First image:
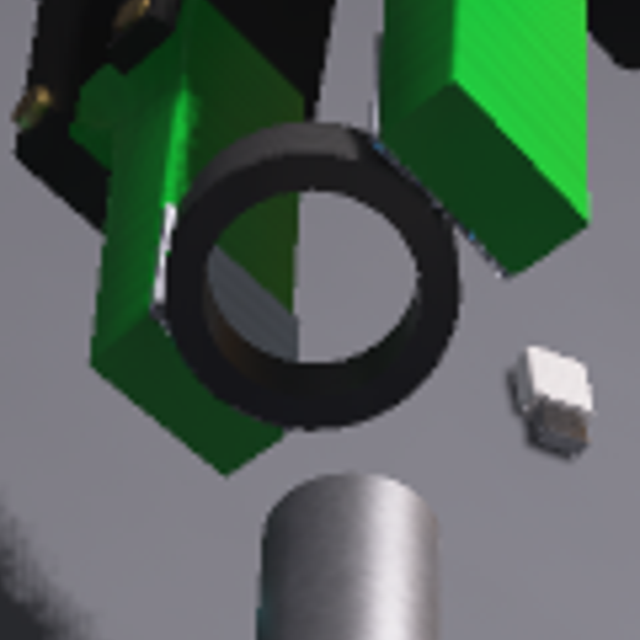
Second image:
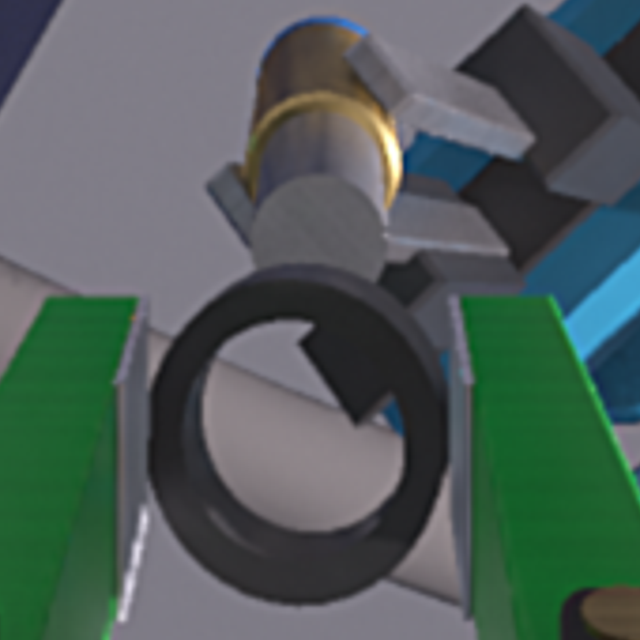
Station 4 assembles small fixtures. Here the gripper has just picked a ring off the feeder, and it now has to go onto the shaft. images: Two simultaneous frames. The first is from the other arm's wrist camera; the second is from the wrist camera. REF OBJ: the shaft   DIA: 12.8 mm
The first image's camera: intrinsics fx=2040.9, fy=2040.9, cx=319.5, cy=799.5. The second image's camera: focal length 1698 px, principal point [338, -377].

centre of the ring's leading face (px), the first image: [311, 297]
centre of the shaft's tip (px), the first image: [351, 540]
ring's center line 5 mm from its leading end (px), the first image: [312, 271]
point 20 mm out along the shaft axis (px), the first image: [357, 363]
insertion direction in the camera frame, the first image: [-0.03, 0.77, -0.63]
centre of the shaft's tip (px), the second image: [318, 243]
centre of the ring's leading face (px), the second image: [307, 415]
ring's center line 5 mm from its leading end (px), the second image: [295, 435]
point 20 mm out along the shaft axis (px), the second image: [315, 333]
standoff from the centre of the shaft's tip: 23.8 mm
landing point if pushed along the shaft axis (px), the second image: [312, 296]
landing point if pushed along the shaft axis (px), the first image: [299, 505]

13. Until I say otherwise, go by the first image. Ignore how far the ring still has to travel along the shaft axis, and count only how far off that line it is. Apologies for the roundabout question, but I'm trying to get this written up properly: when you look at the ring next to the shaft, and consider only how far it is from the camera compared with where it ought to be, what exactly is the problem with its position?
It's too close to the camera

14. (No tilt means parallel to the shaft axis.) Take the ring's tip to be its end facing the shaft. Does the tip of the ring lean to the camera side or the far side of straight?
It leans to the camera side, by 13°.

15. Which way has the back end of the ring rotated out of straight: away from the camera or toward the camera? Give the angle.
Away from the camera, 13°

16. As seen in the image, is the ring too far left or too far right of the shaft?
Too far left

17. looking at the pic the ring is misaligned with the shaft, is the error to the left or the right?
to the left

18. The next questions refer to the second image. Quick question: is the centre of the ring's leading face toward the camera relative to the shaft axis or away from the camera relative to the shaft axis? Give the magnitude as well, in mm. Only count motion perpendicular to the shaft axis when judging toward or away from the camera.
5.0 mm away

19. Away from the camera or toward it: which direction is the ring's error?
Away from the camera.
